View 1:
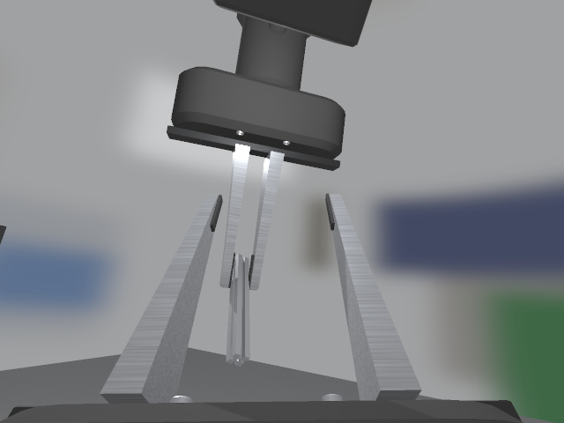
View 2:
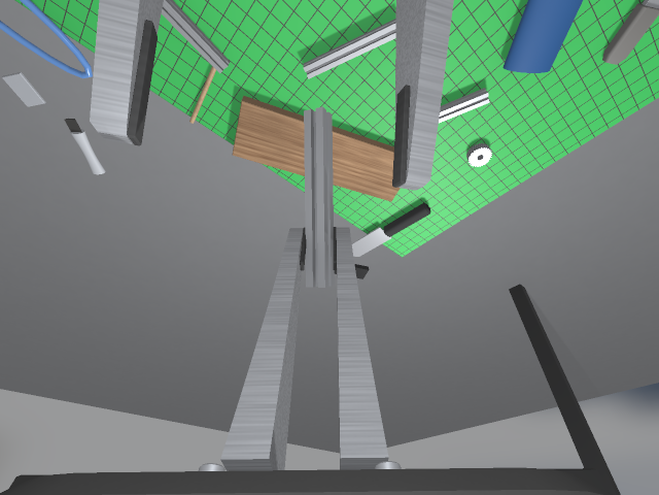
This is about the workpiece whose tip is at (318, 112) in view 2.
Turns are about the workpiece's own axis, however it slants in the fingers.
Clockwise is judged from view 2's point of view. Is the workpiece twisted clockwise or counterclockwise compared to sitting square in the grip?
counterclockwise
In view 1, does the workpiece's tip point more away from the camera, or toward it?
toward
